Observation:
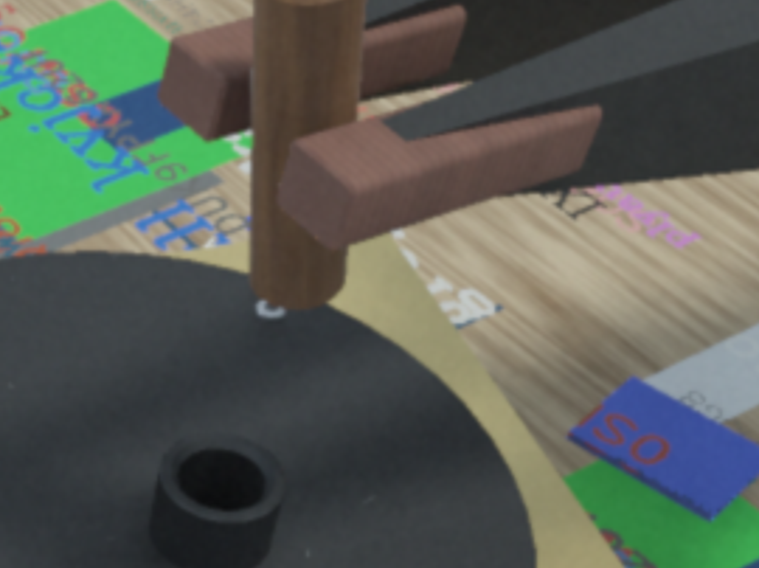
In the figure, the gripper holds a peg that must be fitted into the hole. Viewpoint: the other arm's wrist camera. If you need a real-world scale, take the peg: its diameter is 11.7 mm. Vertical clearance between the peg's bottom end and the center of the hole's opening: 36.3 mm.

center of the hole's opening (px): (222, 474)
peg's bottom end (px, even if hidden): (297, 281)
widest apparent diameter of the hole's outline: 89 px
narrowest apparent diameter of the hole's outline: 61 px
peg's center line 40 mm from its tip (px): (308, 21)
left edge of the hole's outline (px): (179, 465)
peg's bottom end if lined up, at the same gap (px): (268, 271)
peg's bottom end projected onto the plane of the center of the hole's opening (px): (248, 484)

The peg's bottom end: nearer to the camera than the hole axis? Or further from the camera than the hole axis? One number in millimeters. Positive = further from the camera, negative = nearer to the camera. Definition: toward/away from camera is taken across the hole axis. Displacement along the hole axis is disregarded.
-0.9

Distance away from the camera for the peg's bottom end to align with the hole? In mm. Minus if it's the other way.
0.9

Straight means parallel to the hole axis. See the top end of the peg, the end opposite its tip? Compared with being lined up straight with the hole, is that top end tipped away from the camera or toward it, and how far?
Toward the camera, 7 degrees.

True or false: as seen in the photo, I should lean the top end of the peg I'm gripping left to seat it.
False

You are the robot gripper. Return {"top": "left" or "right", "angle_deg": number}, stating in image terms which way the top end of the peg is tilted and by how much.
{"top": "left", "angle_deg": 8}

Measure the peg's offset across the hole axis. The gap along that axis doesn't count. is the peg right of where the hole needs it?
yes

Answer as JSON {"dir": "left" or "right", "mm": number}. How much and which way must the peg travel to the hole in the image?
{"dir": "left", "mm": 3.6}
